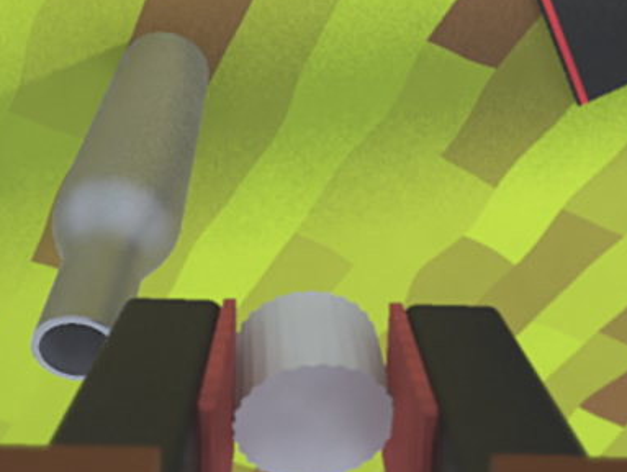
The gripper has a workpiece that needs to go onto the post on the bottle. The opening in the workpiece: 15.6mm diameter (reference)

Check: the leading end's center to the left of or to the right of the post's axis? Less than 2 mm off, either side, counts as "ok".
Right
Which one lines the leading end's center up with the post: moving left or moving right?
Left
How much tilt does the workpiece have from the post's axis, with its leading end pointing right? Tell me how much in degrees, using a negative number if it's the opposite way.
-2
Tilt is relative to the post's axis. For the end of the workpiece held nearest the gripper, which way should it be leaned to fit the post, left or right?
left
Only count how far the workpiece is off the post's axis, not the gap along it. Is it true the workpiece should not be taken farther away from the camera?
No
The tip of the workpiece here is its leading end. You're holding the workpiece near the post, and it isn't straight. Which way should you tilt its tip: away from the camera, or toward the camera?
toward
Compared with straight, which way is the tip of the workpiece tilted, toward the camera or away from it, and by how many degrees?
Away from the camera, 3°
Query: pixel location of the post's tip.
(76, 350)
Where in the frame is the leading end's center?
(305, 347)
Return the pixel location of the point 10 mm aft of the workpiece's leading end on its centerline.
(312, 404)
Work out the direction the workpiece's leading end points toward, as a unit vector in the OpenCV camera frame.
[-0.08, -0.44, 0.90]
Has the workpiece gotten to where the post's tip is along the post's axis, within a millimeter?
No
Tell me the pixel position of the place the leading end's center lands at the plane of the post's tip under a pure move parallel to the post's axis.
(302, 291)
